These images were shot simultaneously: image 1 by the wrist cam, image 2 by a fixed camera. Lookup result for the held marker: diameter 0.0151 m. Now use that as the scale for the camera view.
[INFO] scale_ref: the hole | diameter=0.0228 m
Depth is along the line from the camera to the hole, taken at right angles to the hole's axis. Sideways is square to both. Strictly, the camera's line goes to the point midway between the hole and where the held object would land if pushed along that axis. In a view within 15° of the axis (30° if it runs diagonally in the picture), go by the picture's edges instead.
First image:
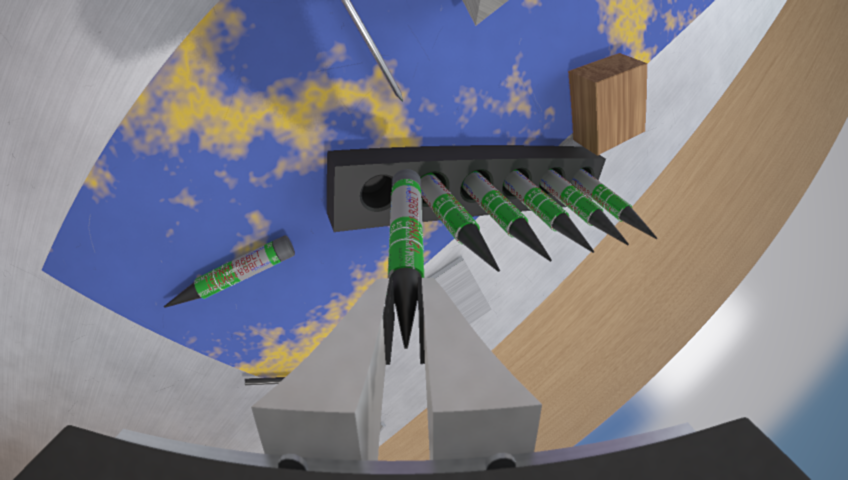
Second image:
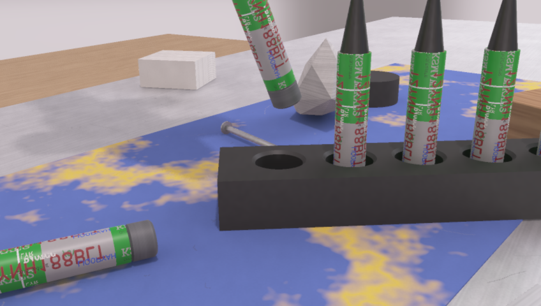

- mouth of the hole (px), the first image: (380, 193)
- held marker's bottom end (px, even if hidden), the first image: (406, 180)
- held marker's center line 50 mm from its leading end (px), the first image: (406, 241)
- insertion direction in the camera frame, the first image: [-0.38, -0.57, 0.73]
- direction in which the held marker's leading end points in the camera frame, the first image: [-0.03, -0.66, 0.75]
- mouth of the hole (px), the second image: (278, 159)
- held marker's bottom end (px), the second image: (287, 102)
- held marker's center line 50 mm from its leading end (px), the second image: (252, 6)
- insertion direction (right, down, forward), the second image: [0.01, 0.94, 0.34]
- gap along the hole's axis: 23 mm
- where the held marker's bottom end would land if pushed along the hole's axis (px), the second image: (287, 145)
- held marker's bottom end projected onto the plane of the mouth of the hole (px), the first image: (393, 162)

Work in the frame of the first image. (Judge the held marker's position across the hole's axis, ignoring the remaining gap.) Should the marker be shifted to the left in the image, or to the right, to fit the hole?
It should be shifted to the left.

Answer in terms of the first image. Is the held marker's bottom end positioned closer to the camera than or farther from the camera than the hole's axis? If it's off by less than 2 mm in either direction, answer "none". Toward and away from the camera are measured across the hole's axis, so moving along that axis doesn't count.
closer

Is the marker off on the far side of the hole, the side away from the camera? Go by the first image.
No

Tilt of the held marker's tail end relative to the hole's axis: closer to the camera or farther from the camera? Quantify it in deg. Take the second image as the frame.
closer, 9 deg

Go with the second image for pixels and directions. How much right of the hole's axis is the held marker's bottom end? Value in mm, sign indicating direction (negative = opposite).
+4

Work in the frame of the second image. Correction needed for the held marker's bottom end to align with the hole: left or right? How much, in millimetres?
left, 4 mm
